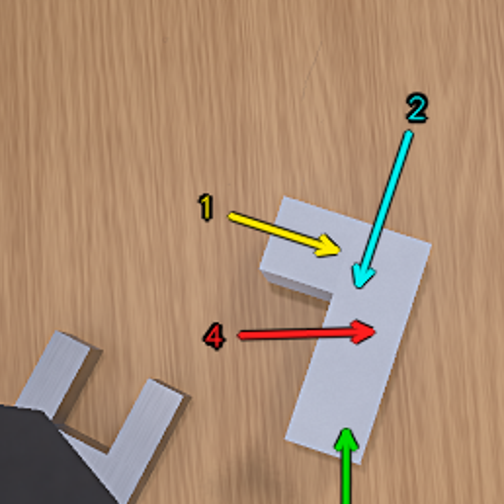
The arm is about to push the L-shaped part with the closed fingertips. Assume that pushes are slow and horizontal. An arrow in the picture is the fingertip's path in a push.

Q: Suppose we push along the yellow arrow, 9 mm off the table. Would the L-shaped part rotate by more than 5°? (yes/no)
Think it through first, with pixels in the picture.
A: The push goes from [231, 216] to [335, 250].
In the picture, it goes mostly right.
The center of mass is at [346, 320].
The push's line passes above the center of mass.
Pushing right, above the center of mass, turns it clockwise.
Answer: yes
